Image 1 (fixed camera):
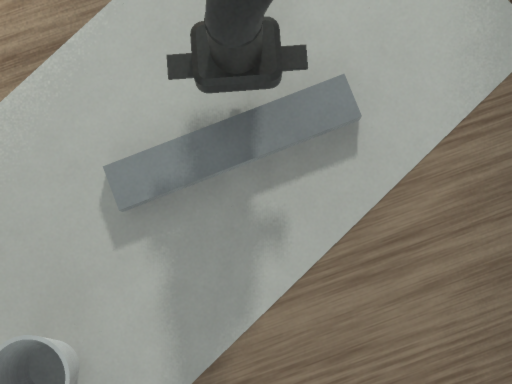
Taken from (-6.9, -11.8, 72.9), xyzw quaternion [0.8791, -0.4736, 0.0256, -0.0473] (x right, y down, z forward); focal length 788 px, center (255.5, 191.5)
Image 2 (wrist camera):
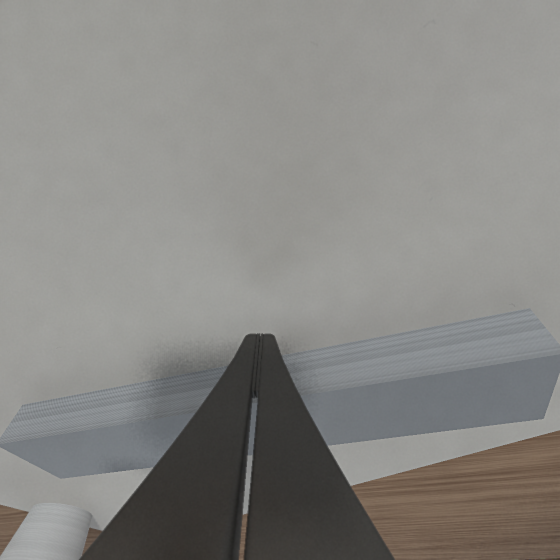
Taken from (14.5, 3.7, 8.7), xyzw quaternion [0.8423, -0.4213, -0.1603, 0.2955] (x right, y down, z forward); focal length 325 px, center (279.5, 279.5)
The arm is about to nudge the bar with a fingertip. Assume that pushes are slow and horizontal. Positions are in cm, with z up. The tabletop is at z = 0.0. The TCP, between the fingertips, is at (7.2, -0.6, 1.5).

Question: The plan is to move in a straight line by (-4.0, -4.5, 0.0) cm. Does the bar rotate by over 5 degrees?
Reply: Yes

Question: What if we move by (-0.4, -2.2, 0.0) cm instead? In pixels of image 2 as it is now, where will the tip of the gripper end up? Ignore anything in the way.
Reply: (304, 366)
